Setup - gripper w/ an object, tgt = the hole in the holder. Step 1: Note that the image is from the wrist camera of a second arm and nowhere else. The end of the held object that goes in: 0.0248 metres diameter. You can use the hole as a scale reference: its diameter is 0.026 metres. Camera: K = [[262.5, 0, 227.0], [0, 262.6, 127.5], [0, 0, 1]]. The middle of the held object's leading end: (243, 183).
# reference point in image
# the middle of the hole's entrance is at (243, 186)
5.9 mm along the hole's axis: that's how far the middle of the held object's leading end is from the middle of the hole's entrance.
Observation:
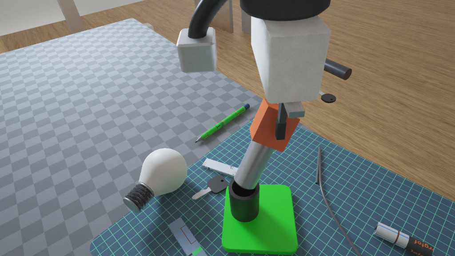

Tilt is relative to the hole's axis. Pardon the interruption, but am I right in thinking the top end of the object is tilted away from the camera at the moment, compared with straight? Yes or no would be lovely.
Yes
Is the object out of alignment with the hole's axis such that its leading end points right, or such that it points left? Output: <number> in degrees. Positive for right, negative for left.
-25
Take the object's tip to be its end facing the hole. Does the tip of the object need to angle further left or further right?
Further right
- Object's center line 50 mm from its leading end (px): (263, 143)
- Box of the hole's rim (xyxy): [231, 177, 255, 196]
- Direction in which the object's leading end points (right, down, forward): [-0.38, 0.87, 0.31]
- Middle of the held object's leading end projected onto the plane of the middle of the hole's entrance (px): (244, 186)
